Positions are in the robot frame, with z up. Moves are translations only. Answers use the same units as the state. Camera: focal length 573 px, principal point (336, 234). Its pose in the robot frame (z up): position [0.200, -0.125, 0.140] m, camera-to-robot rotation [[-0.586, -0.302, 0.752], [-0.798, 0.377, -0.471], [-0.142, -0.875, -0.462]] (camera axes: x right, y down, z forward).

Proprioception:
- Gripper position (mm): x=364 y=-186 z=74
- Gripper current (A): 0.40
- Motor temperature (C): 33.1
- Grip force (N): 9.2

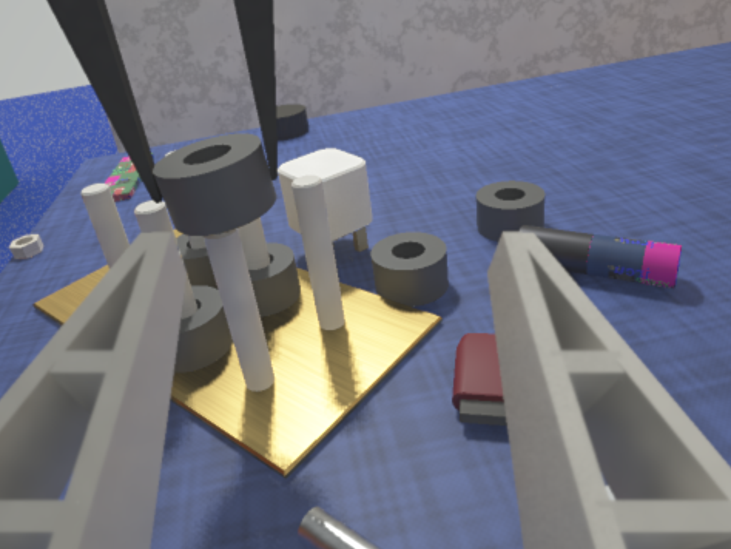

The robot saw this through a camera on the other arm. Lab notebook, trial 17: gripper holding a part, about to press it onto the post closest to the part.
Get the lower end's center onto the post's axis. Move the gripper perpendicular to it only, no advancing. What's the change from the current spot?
x=2 y=3 z=0
